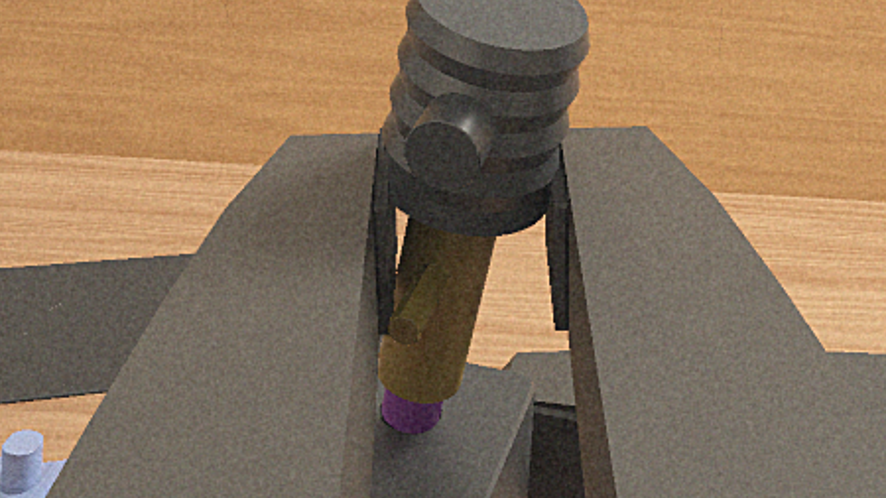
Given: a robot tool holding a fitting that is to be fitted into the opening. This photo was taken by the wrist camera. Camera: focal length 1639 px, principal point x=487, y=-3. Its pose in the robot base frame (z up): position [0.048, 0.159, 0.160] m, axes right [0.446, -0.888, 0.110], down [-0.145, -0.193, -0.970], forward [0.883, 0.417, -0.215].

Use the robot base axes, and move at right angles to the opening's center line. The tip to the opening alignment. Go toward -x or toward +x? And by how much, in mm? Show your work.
Move to the right ≈ 0.0 mm, along [0.48, -0.88, 0.07]
Move further from the camera ≈ 1.2 mm, along [0.86, 0.48, 0.19]
x: 0.0 × 0.48 + 1.2 × 0.86 = 1.0 mm
=> +x, 1.0 mm

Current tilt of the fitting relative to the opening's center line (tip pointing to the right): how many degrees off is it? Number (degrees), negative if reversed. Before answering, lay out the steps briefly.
Tip at x=409, y=413
30 mm back along its center line: x=472, y=140
If it were straight, that would be at x=418, y=123
The difference has a component of 53.6 px to the right
At about 12.0 px/mm, that's 53.6 / 12.0 = 4.5 mm
Its back end leans asin(4.5 / 30) = 9° that way, so its tip points to the left
=> -9

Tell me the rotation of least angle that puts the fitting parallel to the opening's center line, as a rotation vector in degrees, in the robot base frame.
[-9, -1, -2]

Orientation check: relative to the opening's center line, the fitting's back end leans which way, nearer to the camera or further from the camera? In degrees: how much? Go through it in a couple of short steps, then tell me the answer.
If it were straight, the fitting would be seen about 52° from end-on
It's seen about 49° from end-on
Its back end leans 52 - 49 = 3° nearer to the camera, so its tip points further from the camera
=> nearer, 3 degrees

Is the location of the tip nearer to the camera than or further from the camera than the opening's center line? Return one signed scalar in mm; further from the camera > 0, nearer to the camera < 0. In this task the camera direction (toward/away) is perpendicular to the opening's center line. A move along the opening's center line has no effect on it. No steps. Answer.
-1.2

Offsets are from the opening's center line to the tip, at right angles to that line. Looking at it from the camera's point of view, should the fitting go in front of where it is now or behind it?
behind

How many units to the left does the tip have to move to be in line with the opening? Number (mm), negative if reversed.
0.0

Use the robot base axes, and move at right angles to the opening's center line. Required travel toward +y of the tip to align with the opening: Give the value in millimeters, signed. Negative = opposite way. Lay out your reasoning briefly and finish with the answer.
Move to the right ≈ 0.0 mm, along [0.48, -0.88, 0.07]
Move further from the camera ≈ 1.2 mm, along [0.86, 0.48, 0.19]
y: 0.0 × -0.88 + 1.2 × 0.48 = 0.6 mm
=> 0.6

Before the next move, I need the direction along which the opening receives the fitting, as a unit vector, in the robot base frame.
[0.20, 0.03, -0.98]

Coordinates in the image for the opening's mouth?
x=410, y=410

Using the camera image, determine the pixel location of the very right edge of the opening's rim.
x=441, y=410

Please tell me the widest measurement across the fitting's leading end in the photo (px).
59 px

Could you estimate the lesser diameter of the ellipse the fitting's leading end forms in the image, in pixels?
40 px

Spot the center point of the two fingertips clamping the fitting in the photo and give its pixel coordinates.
x=470, y=185

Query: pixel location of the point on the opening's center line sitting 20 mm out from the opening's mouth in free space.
x=415, y=223

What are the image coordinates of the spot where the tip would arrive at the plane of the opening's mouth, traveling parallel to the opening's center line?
x=409, y=418
